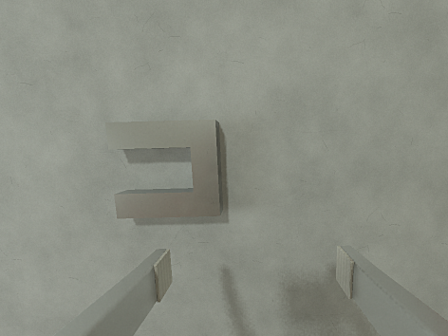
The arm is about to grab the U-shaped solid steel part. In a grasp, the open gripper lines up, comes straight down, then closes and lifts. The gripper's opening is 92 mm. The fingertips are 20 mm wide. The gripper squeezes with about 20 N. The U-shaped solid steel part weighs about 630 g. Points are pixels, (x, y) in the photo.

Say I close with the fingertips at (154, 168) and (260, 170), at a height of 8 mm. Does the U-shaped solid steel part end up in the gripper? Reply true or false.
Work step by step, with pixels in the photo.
Way in: clear.
The fingers overlap it by 9 mm from their tips.
Width at the pads: 21 mm
Once gripped, the pads press on it head-on.
Weight: about 630 g
Center of mass: (175, 169), 28 mm horizontally from the middle of where it's gripped
The pads can hold that.
Answer: true
